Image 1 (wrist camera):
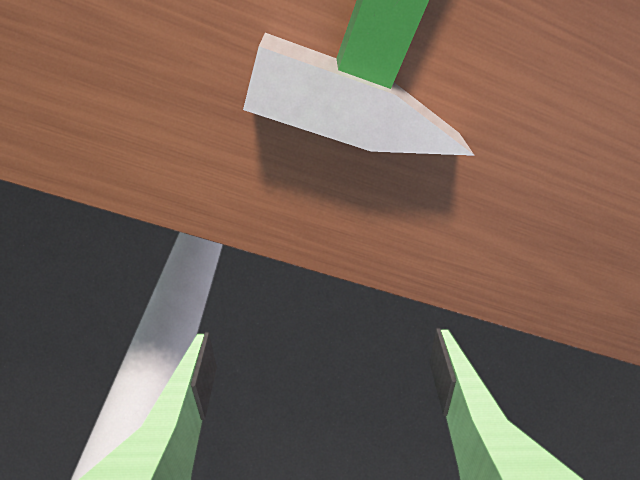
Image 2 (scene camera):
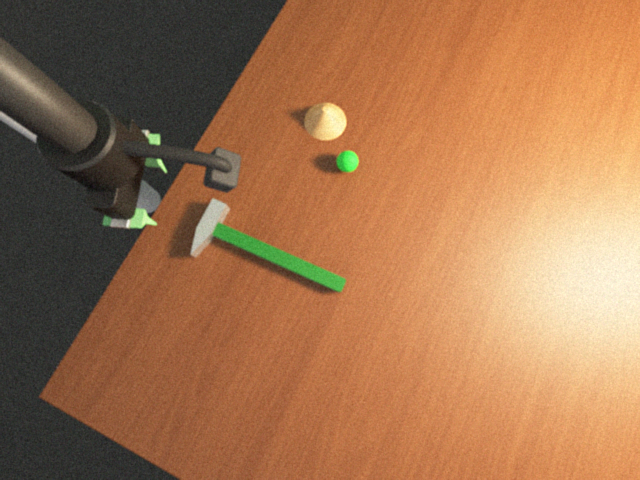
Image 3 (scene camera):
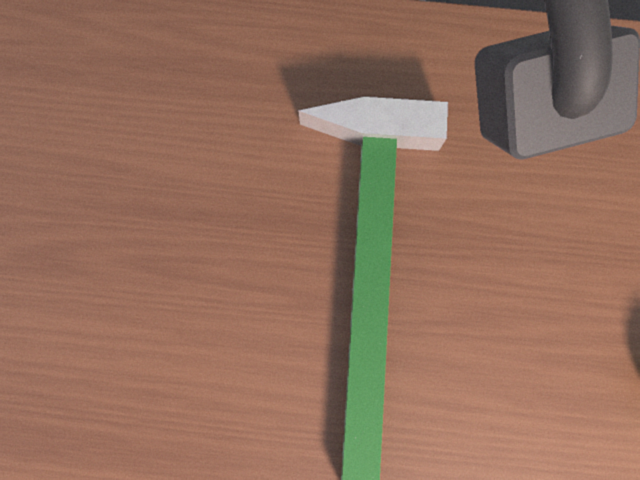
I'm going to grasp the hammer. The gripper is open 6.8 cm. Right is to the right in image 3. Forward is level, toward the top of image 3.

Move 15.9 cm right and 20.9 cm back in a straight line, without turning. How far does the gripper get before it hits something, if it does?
All the way
